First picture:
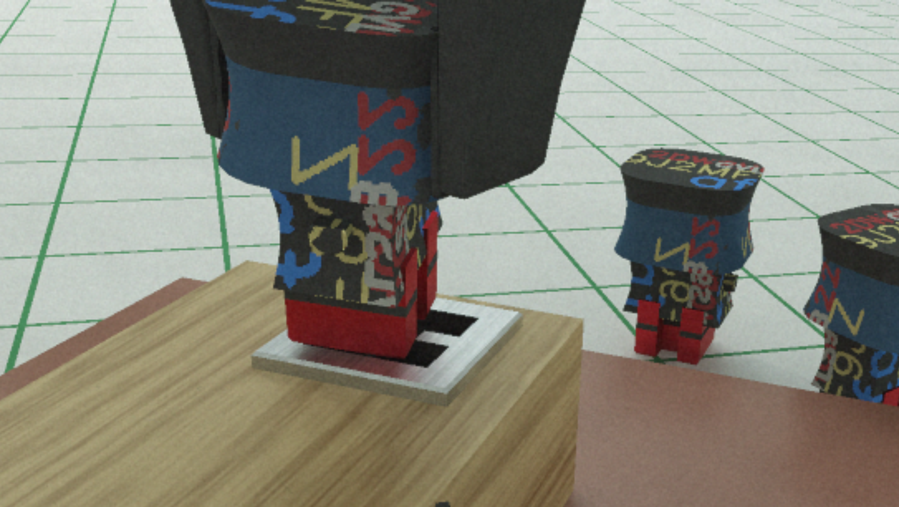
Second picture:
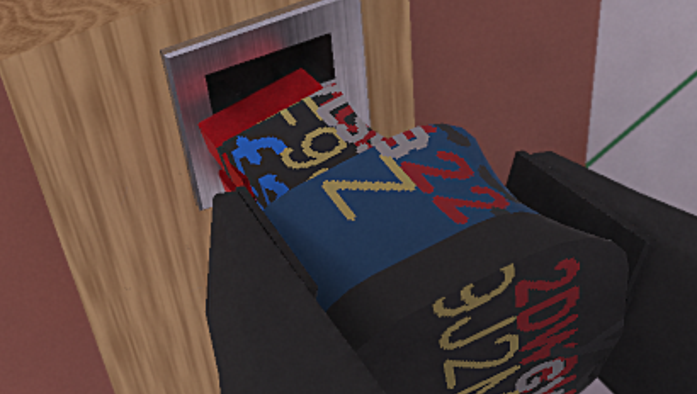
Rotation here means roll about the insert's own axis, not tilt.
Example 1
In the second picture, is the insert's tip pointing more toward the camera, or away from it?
Away
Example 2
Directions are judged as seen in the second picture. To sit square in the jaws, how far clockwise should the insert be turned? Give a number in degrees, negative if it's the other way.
23
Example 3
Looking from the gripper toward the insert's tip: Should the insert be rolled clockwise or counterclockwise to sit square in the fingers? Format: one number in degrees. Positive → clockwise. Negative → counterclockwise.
23
